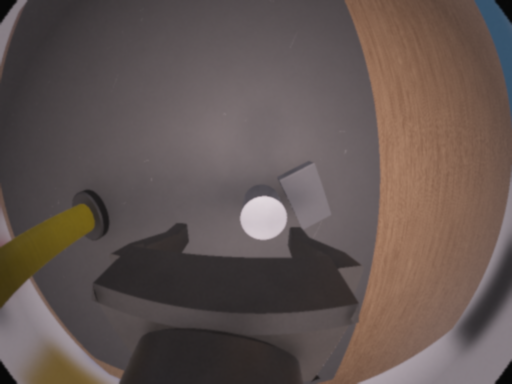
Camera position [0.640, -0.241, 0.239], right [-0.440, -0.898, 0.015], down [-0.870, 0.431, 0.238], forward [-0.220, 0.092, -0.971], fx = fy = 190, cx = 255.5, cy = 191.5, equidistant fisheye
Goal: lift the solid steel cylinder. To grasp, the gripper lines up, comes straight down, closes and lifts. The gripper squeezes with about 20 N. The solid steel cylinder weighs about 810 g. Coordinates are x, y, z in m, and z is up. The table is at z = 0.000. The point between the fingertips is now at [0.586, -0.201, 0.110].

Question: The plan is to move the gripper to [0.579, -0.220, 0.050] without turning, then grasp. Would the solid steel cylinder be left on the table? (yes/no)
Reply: no

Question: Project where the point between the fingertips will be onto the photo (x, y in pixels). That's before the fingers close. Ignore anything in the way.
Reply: [260, 208]

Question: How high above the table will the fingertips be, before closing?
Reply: 0.050 m
